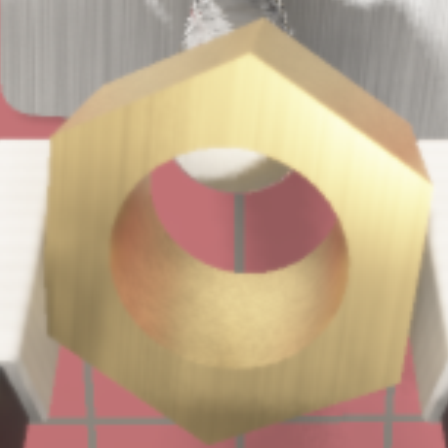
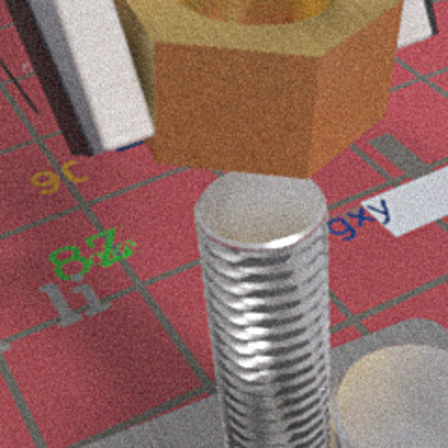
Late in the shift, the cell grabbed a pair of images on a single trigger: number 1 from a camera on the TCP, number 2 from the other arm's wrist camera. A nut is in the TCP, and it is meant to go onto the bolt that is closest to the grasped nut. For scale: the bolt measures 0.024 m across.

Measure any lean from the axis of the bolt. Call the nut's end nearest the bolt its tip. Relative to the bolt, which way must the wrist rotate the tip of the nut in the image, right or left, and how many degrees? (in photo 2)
Right, 6 degrees

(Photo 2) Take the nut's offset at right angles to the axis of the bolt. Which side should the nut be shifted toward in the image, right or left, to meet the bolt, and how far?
Right, 1 mm

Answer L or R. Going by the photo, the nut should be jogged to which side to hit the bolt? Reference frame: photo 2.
R

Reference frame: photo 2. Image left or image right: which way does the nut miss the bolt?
Image left
